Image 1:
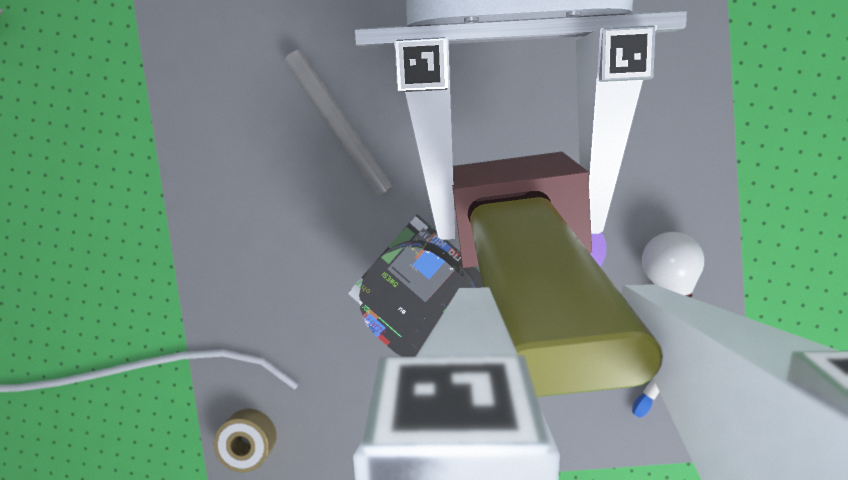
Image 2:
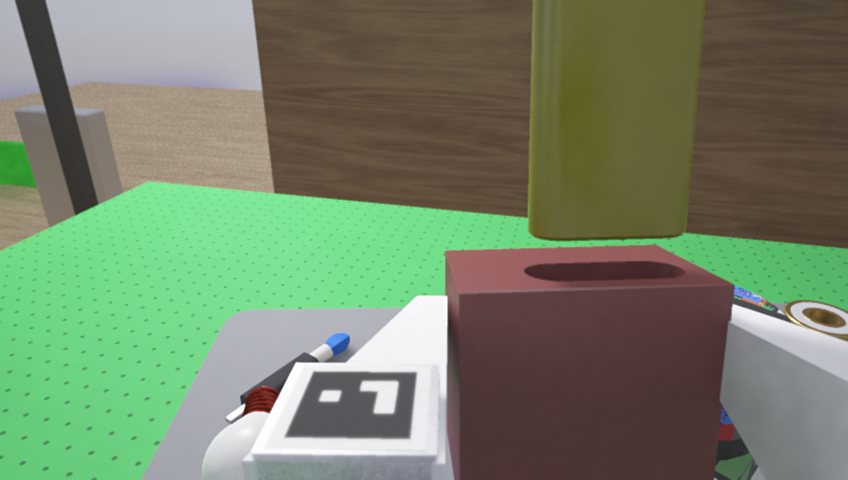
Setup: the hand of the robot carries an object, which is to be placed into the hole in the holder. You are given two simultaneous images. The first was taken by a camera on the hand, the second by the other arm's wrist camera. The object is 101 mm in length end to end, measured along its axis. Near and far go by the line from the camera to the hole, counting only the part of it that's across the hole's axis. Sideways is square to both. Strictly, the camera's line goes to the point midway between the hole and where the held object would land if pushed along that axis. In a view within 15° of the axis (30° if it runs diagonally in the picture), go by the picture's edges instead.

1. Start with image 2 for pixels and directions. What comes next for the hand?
It's lined up and straight, so push it straight in.
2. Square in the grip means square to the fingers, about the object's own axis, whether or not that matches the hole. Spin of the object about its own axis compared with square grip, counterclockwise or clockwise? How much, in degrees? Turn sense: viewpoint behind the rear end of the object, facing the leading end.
counterclockwise, 6.1°
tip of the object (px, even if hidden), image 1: (511, 215)
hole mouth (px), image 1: (509, 210)
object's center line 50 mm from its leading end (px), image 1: (535, 266)
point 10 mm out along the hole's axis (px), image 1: (512, 218)
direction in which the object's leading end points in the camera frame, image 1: [0.02, -0.31, 0.95]
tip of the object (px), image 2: (605, 234)
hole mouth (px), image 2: (603, 270)
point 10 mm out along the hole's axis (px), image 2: (606, 219)
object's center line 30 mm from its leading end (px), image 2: (614, 69)
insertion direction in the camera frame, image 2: [0.02, 0.98, 0.22]
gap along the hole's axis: 7.1 mm
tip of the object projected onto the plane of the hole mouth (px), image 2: (603, 270)
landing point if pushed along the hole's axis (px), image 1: (509, 210)
